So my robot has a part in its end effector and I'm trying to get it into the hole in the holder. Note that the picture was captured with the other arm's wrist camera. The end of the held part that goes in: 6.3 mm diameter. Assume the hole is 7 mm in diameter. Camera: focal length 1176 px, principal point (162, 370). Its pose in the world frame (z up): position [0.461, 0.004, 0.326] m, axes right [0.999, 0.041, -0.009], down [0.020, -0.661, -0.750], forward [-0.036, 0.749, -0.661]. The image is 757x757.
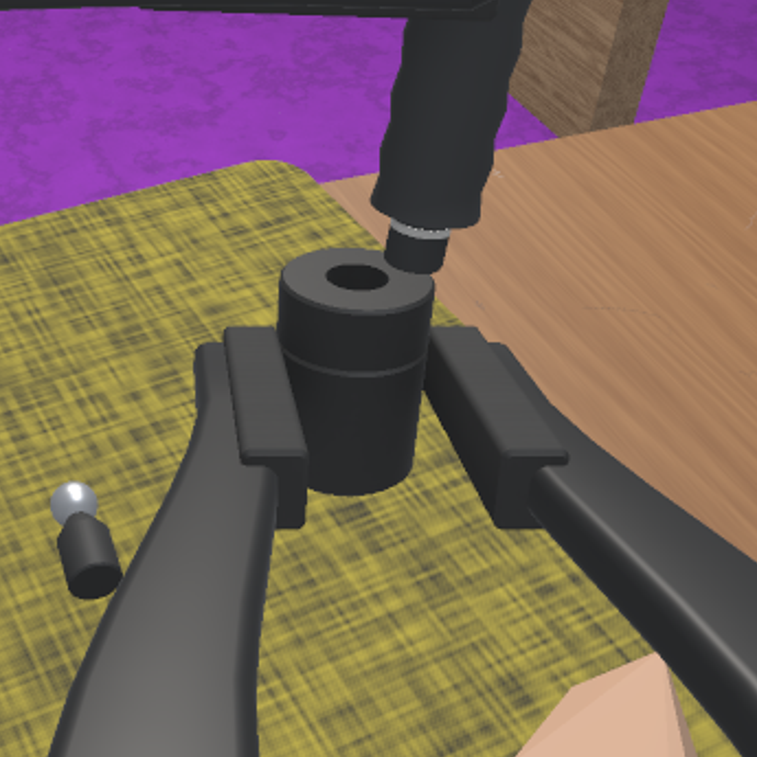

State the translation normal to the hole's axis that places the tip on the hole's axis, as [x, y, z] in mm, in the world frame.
[-5.4, 2.3, -0.5]

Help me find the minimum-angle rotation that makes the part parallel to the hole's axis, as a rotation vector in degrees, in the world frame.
[1, -6, 1]

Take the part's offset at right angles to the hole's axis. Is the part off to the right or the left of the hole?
It's off to the right.

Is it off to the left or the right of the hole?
right

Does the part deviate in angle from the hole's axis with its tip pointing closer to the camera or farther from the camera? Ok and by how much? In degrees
2.1 deg closer

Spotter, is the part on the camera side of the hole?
Yes

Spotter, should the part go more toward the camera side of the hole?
No

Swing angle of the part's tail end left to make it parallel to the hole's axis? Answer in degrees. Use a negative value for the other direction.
5.6

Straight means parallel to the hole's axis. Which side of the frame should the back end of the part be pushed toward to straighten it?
Left

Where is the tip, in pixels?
(412, 262)

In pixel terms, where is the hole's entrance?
(357, 277)

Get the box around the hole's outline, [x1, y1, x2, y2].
[325, 264, 389, 290]

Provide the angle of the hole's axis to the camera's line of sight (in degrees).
65.4

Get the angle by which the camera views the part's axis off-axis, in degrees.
68.6

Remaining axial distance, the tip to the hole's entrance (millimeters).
2.9 mm

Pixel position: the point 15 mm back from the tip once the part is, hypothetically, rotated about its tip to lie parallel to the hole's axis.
(428, 126)

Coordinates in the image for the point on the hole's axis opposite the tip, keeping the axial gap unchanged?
(359, 253)

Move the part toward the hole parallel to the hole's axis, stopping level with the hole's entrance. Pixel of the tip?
(409, 286)

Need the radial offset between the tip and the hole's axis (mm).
5.9
